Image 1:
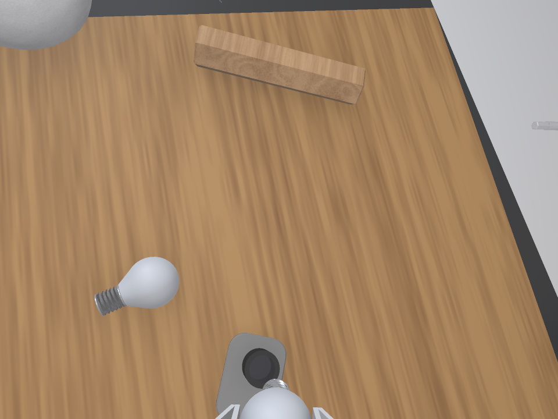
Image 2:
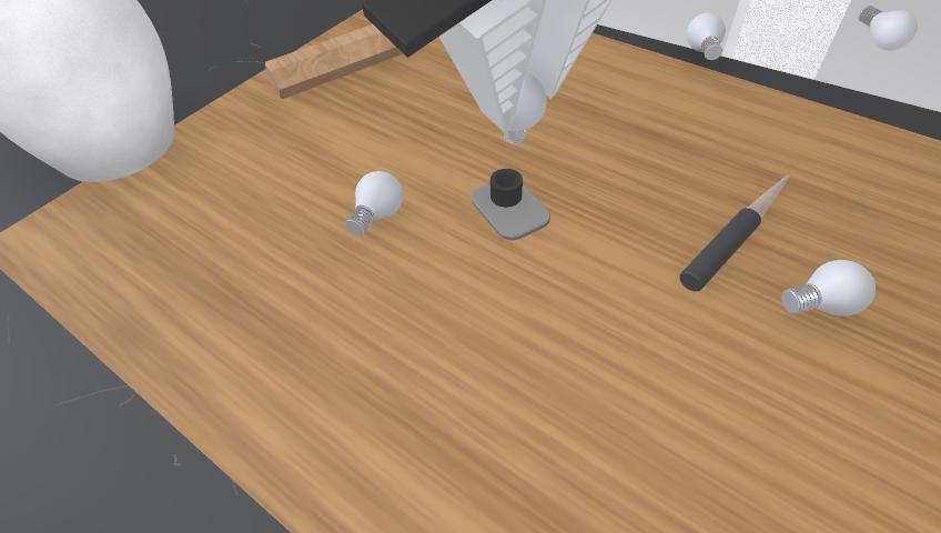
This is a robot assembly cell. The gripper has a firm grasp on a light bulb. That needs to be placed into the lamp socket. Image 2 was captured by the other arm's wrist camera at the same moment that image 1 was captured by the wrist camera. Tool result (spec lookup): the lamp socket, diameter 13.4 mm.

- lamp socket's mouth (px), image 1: (262, 369)
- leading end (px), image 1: (275, 392)
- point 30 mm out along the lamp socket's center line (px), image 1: (272, 379)
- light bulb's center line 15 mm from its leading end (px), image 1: (275, 410)
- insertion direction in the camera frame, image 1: [-0.20, 0.25, 0.95]
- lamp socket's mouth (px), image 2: (506, 179)
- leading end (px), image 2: (514, 135)
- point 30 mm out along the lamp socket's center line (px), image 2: (506, 135)
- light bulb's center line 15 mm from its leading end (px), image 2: (516, 117)
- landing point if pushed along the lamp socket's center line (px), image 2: (513, 182)
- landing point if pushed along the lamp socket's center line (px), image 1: (263, 379)
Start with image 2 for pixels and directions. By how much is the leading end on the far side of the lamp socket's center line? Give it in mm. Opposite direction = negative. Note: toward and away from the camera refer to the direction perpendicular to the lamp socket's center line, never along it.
-2.8
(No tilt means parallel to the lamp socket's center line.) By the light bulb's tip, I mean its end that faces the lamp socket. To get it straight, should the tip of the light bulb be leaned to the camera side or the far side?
Lean it 18.0° to the camera side.
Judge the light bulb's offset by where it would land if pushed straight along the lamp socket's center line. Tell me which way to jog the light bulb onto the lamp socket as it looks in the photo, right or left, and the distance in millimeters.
Left, 3.9 millimeters
